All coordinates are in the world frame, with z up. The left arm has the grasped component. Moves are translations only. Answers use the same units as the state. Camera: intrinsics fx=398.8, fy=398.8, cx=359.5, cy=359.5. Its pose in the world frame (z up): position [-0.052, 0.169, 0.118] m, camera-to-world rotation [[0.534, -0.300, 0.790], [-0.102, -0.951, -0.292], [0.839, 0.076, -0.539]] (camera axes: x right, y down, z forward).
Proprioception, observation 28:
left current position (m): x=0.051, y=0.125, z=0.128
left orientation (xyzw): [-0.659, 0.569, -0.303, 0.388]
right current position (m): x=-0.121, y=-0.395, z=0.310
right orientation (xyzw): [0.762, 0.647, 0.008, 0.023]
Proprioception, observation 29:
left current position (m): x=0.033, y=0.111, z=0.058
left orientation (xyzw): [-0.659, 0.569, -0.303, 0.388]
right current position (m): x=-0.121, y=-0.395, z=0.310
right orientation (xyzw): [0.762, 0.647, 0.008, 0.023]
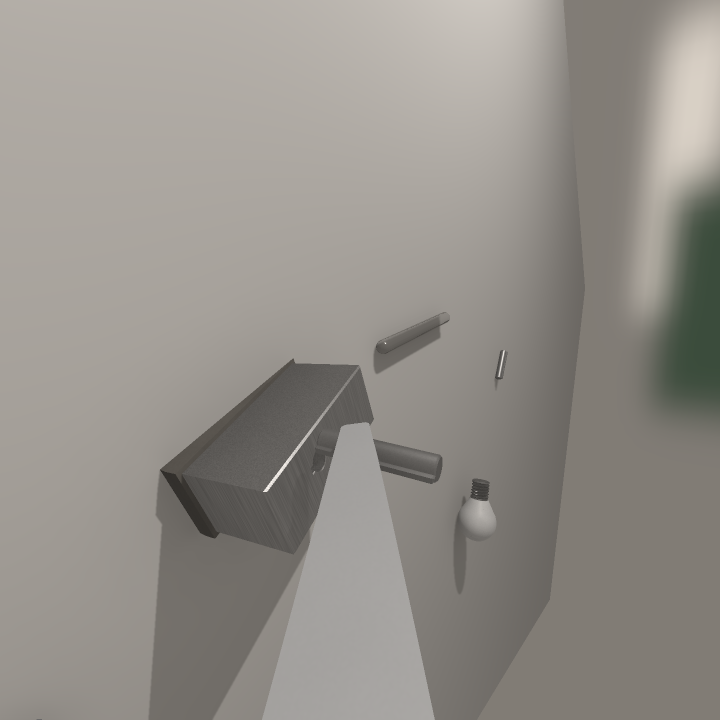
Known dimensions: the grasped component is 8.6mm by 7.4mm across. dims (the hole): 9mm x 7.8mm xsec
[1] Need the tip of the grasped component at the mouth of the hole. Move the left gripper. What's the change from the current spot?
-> x=0.006, y=-0.012, z=-0.008

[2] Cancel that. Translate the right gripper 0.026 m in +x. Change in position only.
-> x=0.026, y=0.000, z=0.000

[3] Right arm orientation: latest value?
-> [0.762, 0.647, 0.008, 0.023]
